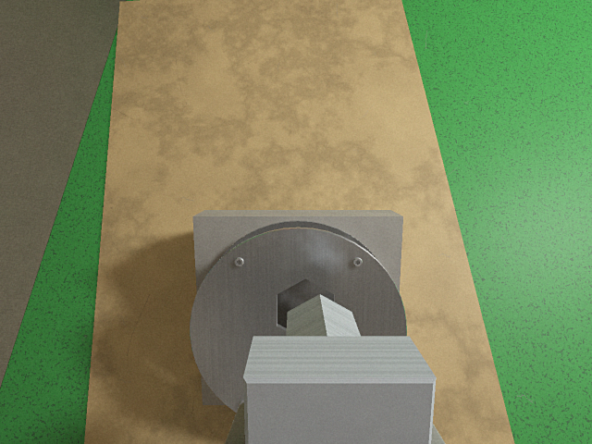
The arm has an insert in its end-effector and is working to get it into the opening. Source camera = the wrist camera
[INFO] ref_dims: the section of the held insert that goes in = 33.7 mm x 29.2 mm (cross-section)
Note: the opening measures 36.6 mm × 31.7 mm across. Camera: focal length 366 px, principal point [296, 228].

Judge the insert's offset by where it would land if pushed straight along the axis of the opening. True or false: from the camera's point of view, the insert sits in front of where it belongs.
True
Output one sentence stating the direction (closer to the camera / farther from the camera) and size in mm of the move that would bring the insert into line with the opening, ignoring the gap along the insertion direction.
Move it 5 mm farther from the camera.
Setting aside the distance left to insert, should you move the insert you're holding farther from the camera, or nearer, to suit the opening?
Farther
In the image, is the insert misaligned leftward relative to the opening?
No
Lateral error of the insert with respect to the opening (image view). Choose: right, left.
Right
